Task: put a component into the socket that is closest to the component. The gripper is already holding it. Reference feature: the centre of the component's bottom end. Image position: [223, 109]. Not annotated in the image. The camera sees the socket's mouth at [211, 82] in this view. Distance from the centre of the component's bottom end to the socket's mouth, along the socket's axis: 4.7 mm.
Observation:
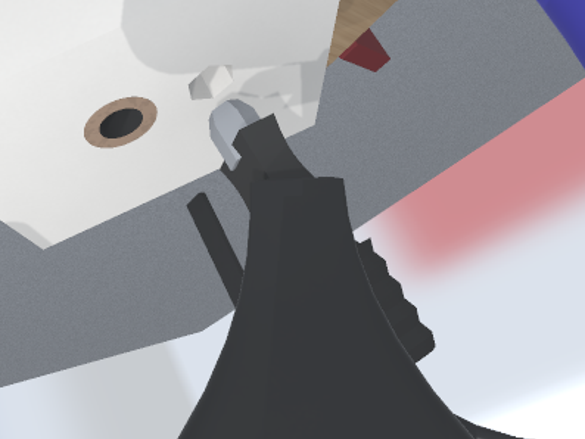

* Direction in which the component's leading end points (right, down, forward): [-0.51, -0.85, 0.14]
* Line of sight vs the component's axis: 71°
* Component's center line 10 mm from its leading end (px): [249, 151]
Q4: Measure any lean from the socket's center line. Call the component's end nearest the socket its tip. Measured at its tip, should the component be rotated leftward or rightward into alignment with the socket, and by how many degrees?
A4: Rightward, 4°
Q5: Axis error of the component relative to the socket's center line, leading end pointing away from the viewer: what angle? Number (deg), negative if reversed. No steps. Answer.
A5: -11
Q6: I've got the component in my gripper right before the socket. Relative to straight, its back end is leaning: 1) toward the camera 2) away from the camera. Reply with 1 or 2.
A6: 2
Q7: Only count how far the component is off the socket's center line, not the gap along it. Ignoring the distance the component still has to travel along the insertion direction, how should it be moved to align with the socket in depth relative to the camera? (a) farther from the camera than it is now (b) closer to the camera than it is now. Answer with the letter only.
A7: b
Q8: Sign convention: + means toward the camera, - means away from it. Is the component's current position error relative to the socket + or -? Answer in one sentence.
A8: The error is -.
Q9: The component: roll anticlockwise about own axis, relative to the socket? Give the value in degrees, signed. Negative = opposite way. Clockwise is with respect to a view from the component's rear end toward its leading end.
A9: -13
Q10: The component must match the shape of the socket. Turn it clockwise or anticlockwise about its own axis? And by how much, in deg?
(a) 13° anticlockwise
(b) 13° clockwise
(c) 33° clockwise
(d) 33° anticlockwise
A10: a
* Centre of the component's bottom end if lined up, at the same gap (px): [221, 101]
